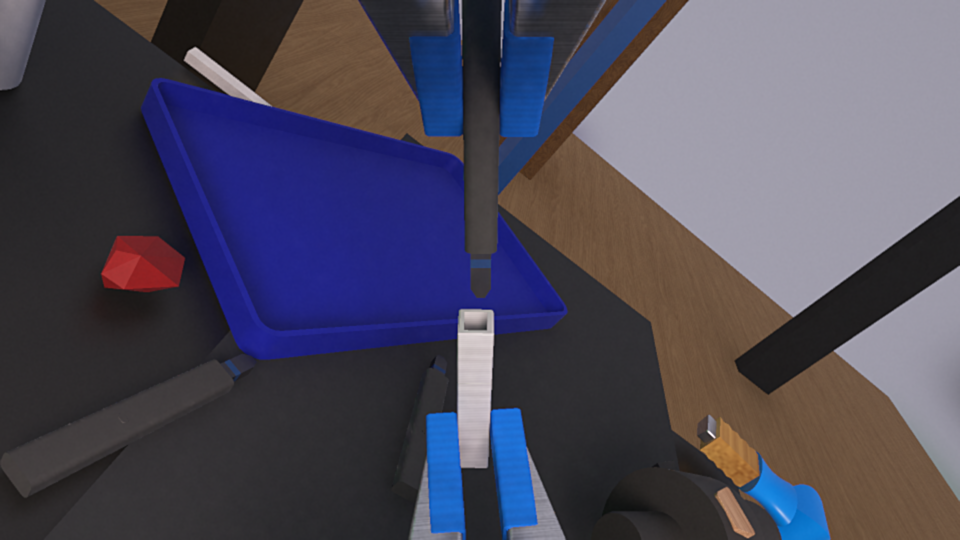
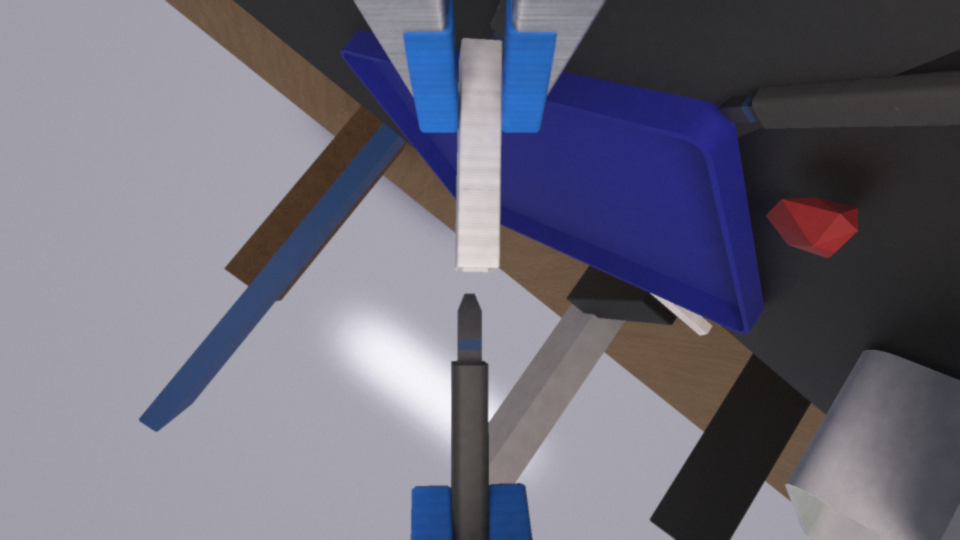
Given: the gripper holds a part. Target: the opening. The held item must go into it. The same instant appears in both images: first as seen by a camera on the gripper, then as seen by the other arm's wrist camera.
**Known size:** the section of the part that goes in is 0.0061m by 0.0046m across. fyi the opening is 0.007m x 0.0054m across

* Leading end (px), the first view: (480, 294)
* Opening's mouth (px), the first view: (475, 321)
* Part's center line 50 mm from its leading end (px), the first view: (481, 75)
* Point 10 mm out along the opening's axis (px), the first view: (476, 285)
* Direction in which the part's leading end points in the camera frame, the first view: [0.00, 0.86, 0.51]
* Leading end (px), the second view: (469, 293)
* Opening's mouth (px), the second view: (476, 269)
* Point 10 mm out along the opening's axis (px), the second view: (475, 320)
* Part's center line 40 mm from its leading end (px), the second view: (469, 494)
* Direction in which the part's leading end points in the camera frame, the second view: [0.00, -1.00, 0.07]
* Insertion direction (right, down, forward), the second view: [0.02, -0.99, 0.11]
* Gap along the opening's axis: 4.6 mm
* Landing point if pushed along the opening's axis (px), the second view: (469, 271)
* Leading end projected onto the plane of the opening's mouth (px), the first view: (480, 310)

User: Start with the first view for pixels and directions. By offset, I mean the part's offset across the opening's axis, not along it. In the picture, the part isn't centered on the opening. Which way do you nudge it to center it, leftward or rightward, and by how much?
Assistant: Leftward, 0.9 mm

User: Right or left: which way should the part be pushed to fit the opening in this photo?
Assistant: It should be pushed to the left.

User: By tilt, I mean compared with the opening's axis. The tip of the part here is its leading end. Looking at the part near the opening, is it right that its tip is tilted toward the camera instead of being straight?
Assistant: Yes

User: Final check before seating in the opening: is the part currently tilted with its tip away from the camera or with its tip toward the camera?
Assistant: It is tilted with its tip 2.1° toward the camera.

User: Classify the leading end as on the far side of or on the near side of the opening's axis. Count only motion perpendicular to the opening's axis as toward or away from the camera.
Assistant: Far side

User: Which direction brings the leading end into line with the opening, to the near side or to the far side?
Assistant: Near side
